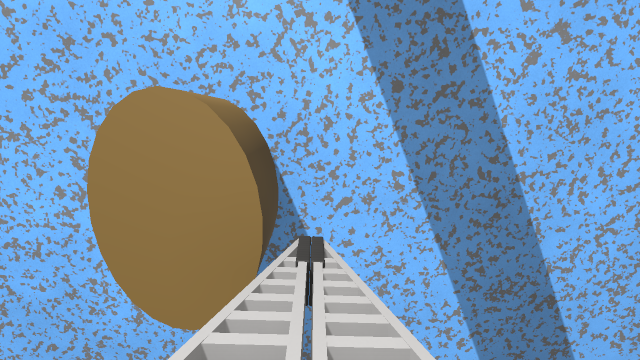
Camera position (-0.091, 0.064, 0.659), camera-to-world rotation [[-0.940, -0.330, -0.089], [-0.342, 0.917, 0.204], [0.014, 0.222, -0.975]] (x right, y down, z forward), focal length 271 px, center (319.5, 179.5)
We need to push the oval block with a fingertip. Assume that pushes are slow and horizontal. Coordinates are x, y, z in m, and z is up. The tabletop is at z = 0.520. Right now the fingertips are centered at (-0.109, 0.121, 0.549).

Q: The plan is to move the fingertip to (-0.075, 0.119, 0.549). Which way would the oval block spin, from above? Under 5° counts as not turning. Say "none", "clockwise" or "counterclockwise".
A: none
